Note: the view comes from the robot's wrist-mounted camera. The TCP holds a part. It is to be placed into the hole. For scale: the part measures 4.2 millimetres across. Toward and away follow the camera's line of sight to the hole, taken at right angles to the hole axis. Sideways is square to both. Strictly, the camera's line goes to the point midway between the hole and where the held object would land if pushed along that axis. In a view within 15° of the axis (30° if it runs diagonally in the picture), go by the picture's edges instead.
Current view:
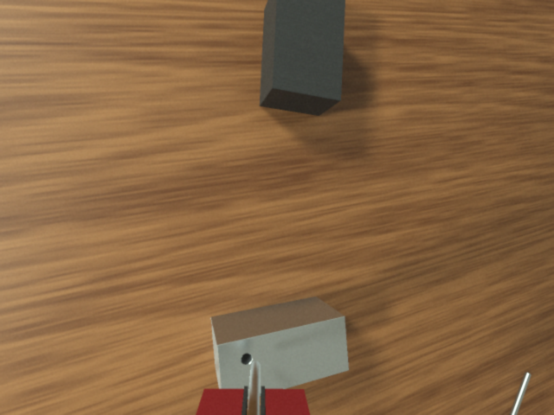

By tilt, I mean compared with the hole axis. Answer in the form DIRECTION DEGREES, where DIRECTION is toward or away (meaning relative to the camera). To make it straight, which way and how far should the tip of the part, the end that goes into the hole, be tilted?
toward 6
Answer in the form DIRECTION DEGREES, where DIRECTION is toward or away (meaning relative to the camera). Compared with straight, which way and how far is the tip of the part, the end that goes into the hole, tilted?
away 6
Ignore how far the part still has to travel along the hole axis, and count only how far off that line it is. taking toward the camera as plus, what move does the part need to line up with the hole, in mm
-0.9 mm
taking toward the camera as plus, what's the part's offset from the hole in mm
+0.9 mm
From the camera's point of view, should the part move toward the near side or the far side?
Toward the far side.
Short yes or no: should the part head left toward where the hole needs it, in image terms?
Yes
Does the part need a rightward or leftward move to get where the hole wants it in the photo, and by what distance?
Leftward, 2.6 mm
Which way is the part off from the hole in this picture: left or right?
right
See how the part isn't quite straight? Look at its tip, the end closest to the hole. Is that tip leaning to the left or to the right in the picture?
Right
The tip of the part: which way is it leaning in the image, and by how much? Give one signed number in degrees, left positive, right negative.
-13°
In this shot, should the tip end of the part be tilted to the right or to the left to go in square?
It should be tilted to the left.
